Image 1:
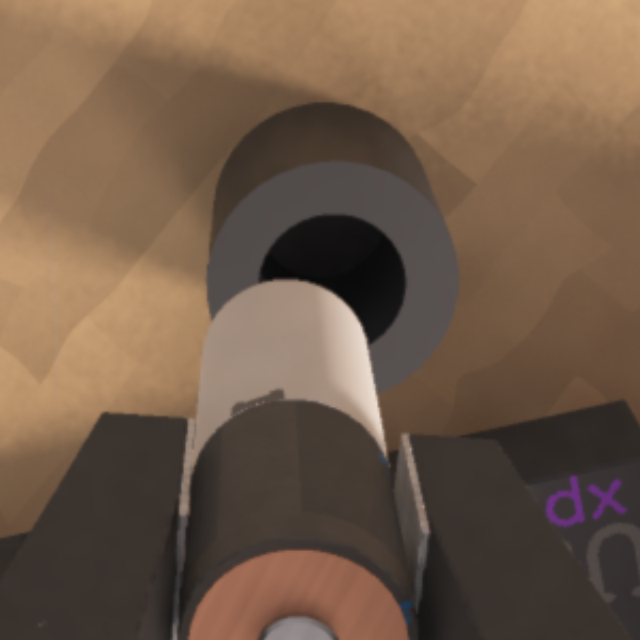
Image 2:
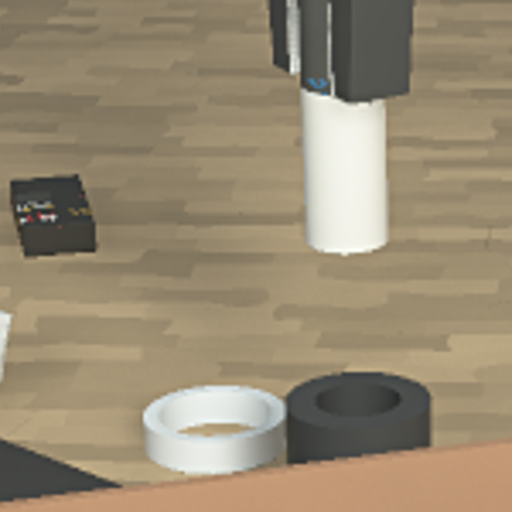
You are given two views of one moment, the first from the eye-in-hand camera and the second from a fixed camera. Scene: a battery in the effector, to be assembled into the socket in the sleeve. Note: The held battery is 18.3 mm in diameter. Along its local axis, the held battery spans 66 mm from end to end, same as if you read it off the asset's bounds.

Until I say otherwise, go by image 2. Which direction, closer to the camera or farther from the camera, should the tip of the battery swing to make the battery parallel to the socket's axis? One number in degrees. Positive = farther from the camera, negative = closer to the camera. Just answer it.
0

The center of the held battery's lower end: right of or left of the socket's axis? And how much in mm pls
left, 1.4 mm

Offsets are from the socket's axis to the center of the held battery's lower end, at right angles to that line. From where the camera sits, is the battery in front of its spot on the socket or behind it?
behind

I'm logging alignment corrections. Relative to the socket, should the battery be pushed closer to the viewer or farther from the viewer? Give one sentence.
It should be pushed closer to the viewer.

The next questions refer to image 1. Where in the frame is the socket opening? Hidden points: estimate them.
(331, 286)

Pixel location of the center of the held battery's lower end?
(284, 358)

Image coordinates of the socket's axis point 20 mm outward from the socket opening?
(338, 335)

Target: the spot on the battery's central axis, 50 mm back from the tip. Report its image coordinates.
(293, 558)

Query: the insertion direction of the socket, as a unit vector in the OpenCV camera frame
[0.07, -0.41, 0.91]

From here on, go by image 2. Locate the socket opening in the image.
(357, 399)

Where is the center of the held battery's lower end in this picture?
(346, 240)

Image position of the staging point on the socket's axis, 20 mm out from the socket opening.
(355, 317)

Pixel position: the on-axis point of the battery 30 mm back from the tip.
(343, 112)

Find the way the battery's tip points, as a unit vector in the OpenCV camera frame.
[0.00, 0.93, 0.36]

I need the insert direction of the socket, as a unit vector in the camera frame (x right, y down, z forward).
[0.00, 0.93, 0.36]

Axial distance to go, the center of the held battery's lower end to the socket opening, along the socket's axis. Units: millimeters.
35.5 mm

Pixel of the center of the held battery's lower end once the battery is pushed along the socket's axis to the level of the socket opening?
(351, 387)

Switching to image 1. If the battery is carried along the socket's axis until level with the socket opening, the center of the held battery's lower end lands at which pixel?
(280, 267)

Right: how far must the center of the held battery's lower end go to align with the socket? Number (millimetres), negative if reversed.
6.4

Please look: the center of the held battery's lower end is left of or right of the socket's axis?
left
